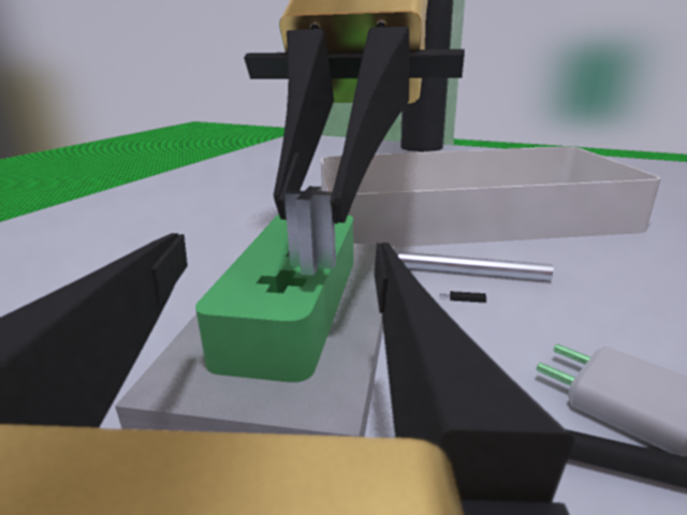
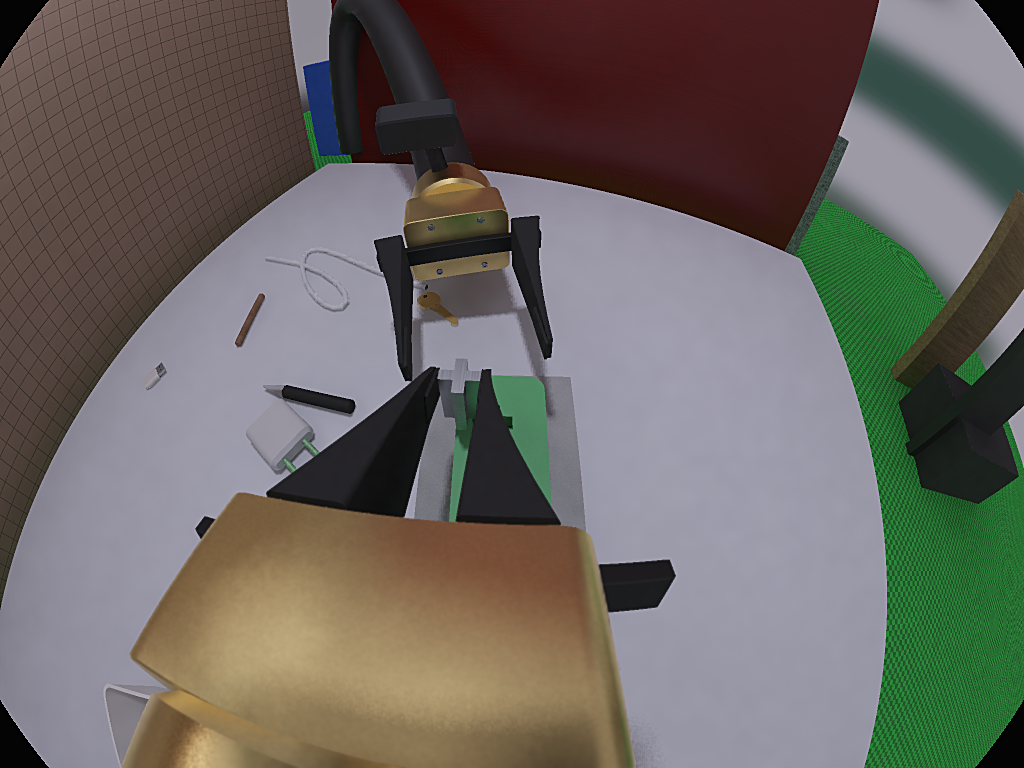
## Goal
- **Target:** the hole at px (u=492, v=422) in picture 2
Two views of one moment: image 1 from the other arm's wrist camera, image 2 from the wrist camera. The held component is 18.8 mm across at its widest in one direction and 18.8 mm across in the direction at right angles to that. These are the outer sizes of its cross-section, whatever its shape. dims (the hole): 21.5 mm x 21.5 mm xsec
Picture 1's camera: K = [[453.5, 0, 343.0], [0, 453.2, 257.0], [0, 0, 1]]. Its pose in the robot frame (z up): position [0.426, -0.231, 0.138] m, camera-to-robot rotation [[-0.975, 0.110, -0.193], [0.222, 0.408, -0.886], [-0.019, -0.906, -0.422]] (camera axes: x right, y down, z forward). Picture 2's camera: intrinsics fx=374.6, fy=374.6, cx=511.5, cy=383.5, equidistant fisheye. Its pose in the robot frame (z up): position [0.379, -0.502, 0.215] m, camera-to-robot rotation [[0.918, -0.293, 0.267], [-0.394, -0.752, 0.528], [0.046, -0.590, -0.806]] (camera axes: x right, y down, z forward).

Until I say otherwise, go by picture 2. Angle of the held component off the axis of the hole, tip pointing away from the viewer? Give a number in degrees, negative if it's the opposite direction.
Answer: 0
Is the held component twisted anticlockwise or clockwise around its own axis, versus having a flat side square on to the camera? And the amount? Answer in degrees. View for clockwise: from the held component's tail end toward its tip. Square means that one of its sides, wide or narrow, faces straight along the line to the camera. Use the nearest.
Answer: clockwise, 11°
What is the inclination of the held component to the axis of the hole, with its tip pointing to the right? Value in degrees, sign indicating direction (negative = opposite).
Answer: 0
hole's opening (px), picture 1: (281, 281)
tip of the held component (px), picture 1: (313, 265)
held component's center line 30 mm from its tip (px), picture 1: (309, 197)
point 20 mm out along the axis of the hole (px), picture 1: (278, 239)
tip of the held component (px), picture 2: (463, 413)
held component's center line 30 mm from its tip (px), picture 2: (459, 377)
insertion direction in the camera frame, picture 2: [-0.05, 0.59, 0.81]
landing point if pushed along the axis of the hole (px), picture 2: (464, 422)
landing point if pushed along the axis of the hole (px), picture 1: (314, 282)
